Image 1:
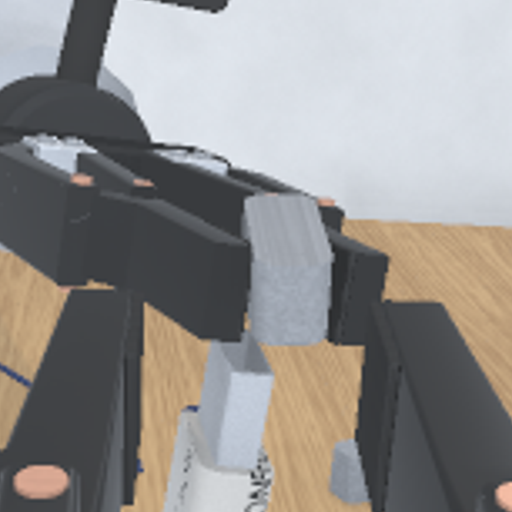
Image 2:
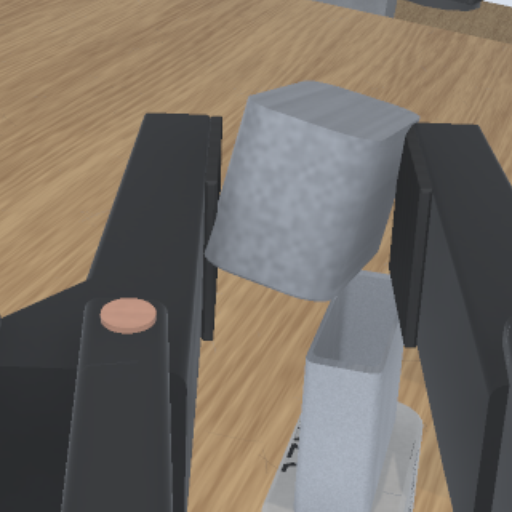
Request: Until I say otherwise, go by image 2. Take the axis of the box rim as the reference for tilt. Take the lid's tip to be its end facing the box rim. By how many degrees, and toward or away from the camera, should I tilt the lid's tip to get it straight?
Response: 9 degrees, away from the camera.

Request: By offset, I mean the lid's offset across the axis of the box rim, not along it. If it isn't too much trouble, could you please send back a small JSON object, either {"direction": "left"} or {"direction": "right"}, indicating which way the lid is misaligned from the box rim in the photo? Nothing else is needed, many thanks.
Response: {"direction": "left"}

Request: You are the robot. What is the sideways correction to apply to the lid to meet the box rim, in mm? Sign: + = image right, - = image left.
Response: +8 mm

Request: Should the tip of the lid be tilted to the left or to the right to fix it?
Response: The tip should be tilted to the right.

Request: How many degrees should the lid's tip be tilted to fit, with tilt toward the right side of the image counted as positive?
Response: 12°

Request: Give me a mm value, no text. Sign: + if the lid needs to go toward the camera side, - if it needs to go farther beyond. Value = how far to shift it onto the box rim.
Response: -4

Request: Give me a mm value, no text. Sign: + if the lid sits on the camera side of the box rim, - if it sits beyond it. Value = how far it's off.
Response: 4

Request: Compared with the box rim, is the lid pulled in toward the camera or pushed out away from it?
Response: Pulled in
